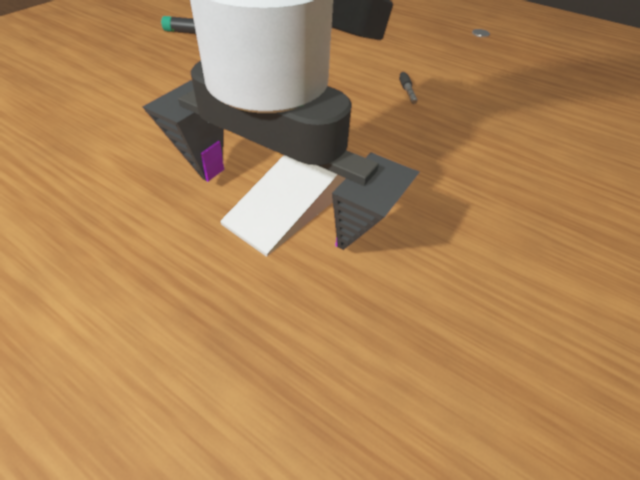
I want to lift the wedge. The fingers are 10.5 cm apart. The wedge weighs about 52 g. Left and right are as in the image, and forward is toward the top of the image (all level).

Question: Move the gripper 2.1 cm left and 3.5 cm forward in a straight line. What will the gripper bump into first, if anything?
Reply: The wedge
